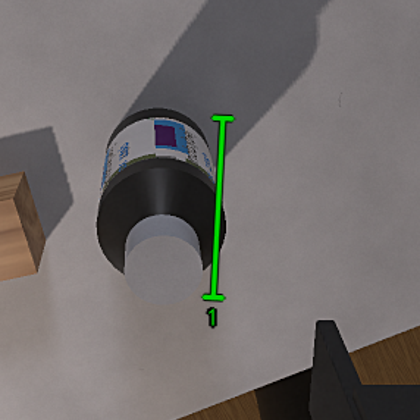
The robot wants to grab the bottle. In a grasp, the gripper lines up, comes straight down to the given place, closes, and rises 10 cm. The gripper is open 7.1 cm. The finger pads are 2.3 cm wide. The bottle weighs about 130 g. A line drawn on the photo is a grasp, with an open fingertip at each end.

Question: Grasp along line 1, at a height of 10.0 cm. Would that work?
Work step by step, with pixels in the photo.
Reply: Open fingertips: [213, 297] and [222, 118]
Way in: clear.
The fingers overlap it by 0.9 cm from their tips.
They only catch its edge, so the first finger pushes it aside.
Answer: No
